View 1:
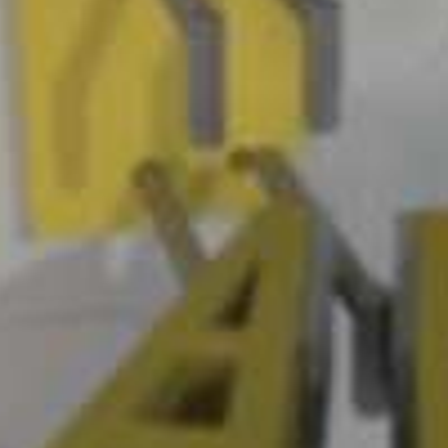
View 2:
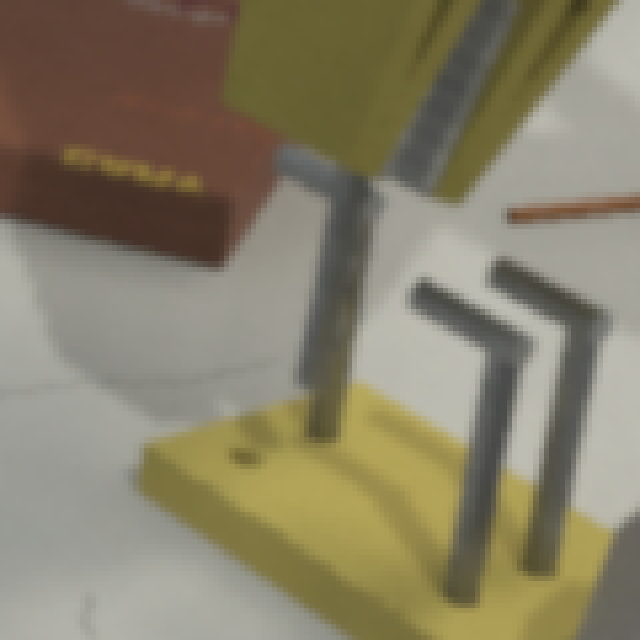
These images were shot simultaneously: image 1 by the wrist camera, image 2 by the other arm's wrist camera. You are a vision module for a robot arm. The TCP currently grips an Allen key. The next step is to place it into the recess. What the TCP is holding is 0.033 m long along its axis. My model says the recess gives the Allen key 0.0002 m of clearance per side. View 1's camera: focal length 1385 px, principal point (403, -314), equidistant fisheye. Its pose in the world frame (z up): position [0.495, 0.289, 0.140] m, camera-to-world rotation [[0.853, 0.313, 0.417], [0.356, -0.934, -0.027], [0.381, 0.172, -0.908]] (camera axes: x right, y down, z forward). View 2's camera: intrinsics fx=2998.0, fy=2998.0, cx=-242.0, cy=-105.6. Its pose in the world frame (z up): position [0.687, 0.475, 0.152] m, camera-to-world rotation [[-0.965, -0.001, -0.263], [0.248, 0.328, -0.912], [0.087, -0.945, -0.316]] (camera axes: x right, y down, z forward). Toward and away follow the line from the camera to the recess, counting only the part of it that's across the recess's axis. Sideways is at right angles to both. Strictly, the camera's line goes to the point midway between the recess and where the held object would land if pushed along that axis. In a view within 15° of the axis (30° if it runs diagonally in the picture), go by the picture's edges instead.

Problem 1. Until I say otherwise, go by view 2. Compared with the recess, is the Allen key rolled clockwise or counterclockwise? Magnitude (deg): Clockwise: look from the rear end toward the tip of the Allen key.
Unclear from this view: somewhere between 17 degrees clockwise and 17 degrees counterclockwise. I'd look again from closer, or from another side.

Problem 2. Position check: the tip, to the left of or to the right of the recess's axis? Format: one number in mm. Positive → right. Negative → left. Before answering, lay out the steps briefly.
Tip at (312, 386), recess at (246, 457)
Gap along the axis ≈ 11.2 mm
Pushed straight in, it lands at (295, 486)
Its miss has a component of 53.4 px right
Scale that way ≈ 10.11 px/mm
Offset = 53.4 / 10.11 = 5.3 mm
Answer: 5.3

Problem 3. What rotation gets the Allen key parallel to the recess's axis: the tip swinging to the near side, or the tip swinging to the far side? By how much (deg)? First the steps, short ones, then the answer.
Tip at (312, 386)
20 mm back along its center line: (348, 204)
If it were straight, that would be at (342, 201)
The difference has a component of 1.9 px to the near side
At about 4.01 px/mm, that's 1.9 / 4.01 = 0.5 mm
Its rear end leans asin(0.5 / 20) = 1° that way, so its tip points to the far side
Answer: near side, 1 degree

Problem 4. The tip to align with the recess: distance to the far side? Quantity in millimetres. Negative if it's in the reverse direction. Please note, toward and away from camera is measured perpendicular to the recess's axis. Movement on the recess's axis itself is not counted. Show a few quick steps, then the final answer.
View 2: tip at (312, 386), recess at (246, 457)
View 1: tip at (265, 158), recess at (241, 160)
Let g be the gap along the axis, d the offset away from view 2's camera, and s the offset to the right in view 2
s ≈ 5.3 mm
In view 2 it looks 8.1 mm out along the axis: 0.89 g + 0.46 d = 8.1
In view 1 it looks 2.3 mm across the axis (right is positive): -0.96 d - 0.27 s = 2.3
Solving: g = 11.1 mm, d = -3.9 mm
Answer: 3.9

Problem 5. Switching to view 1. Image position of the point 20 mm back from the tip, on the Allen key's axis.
(329, 250)

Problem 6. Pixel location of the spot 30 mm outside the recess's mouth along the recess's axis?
(329, 305)

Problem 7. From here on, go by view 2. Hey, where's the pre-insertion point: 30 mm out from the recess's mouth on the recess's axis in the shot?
(288, 188)

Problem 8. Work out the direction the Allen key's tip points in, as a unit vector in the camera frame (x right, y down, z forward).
[-0.11, 0.93, 0.34]

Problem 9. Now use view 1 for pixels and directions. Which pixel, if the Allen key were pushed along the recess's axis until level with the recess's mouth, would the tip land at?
(235, 111)

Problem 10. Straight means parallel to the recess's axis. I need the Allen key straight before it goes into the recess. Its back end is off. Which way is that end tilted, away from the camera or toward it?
Toward the camera.

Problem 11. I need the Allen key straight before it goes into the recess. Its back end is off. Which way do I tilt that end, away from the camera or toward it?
Away from the camera.
